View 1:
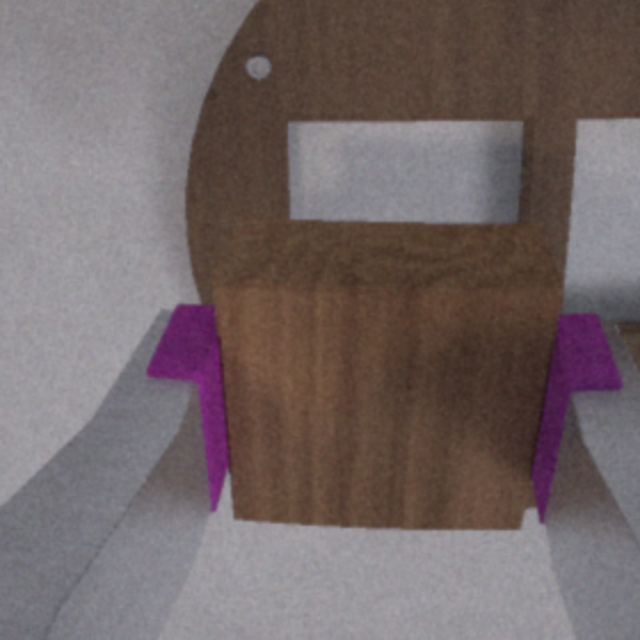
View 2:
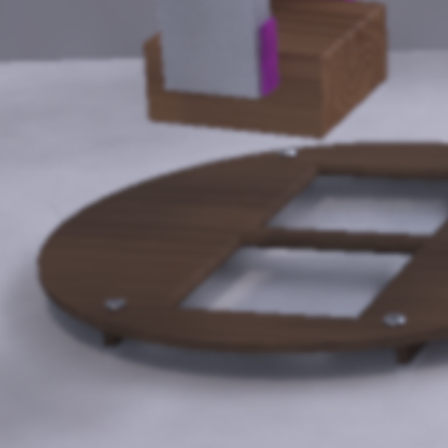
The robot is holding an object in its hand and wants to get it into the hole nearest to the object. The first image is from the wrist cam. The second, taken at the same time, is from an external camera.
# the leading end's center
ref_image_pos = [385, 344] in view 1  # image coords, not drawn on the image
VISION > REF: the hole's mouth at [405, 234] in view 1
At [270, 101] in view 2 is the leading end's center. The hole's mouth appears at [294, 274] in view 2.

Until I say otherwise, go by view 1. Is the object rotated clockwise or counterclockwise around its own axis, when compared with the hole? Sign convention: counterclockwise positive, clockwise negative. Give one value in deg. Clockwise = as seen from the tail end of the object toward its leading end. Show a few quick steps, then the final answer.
Across its leading end, its midline runs from [250, 339] to [520, 346]
Matched to the hole, that would run from [250, 340] to [521, 344]
So it's rolled about 1° clockwise
Answer: -1
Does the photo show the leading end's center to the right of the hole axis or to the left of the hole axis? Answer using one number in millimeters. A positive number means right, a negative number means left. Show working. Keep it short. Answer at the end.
Leading end at [385, 344], hole at [405, 234]
Gap along the axis ≈ 46.1 mm
Pushed straight in, it lands at [383, 232]
Its miss has a component of 21.5 px left
Scale that way ≈ 4.74 px/mm
Offset = 21.5 / 4.74 = 4.5 mm
Answer: -4.5
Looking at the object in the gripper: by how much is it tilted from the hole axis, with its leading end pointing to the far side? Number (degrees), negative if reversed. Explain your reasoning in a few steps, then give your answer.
Leading end at [385, 344]
20 mm back along its center line: [382, 424]
If it were straight, that would be at [386, 417]
The difference has a component of 6.9 px to the far side
At about 5.65 px/mm, that's 6.9 / 5.65 = 1.2 mm
Its tail end leans asin(1.2 / 20) = 3° that way, so its leading end points to the near side
Answer: -3
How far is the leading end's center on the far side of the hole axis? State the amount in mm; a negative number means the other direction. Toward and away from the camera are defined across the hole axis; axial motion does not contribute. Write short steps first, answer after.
View 1: leading end at [385, 344], hole at [405, 234]
View 2: leading end at [270, 101], hole at [294, 274]
Let g be the gap along the axis, d the offset away from view 1's camera, and s the offset to the right in view 1
s ≈ -4.5 mm
In view 1 it looks 17.4 mm out along the axis: 0.4 g + 0.92 d + 0.03 s = 17.4
In view 2 it looks 42.1 mm out along the axis: 0.94 g - 0.11 d + 0.32 s = 42.1
Solving: g = 46.2 mm, d = -1.0 mm
Answer: -1.0
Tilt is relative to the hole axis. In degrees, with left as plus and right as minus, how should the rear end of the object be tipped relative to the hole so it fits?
-2°
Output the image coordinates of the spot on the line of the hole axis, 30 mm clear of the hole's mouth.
[410, 301]
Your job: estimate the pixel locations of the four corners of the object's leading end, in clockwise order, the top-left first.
[244, 219], [535, 225], [506, 446], [256, 439]
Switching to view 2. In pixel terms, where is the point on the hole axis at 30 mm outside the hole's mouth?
[284, 159]
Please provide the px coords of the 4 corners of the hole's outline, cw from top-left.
[168, 303], [240, 237], [416, 246], [354, 313]
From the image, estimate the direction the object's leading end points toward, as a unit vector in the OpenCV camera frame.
[0.02, 0.87, 0.49]
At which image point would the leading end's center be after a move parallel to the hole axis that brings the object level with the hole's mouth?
[285, 280]
